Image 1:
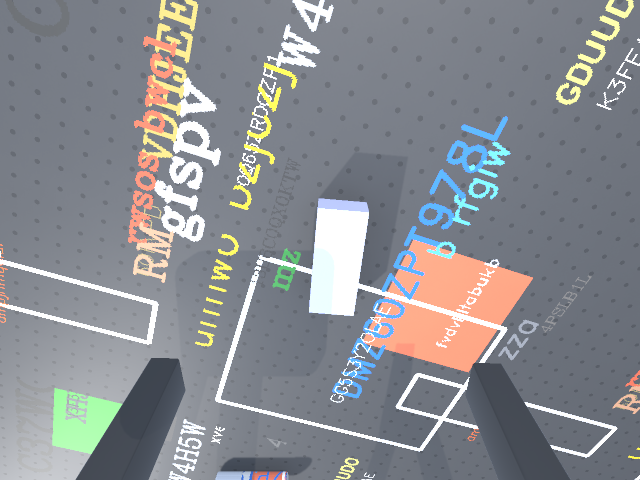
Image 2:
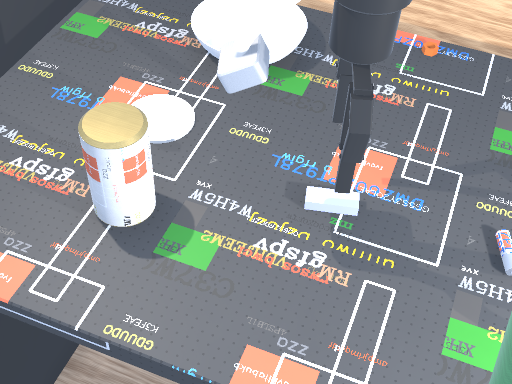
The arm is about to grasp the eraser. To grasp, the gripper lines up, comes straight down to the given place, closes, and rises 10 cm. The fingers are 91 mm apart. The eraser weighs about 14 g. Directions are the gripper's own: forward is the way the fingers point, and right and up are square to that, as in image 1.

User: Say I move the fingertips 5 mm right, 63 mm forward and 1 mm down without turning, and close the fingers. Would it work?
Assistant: No
